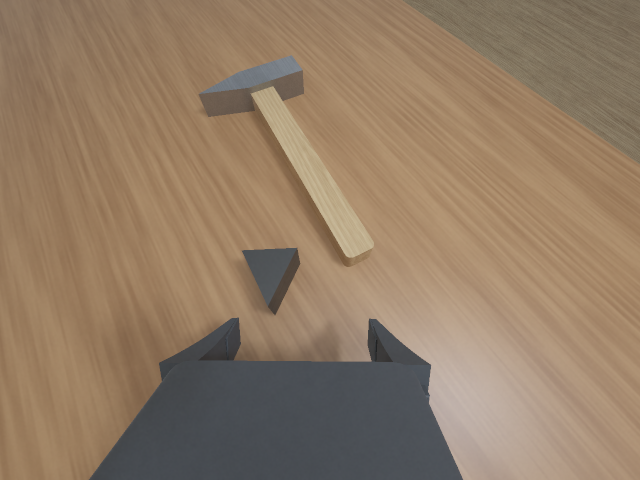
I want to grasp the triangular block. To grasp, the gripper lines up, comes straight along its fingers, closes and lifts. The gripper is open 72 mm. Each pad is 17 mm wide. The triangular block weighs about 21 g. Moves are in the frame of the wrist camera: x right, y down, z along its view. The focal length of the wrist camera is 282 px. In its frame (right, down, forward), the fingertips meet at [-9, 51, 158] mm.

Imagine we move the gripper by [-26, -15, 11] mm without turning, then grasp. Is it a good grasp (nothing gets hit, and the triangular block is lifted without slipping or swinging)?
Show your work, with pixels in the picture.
Open fingertips: [201, 299] and [321, 300]
Their height above the table: 38 mm
Way in: clear.
Between the pads: nothing. They close 4 mm short of it.
Answer: No

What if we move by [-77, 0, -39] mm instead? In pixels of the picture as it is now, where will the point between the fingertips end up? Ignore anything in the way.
[116, 361]

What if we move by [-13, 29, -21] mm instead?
[274, 405]

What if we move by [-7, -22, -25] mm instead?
[286, 302]

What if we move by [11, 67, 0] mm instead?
[323, 450]

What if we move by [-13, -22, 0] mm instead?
[280, 292]

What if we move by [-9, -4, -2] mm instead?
[287, 324]
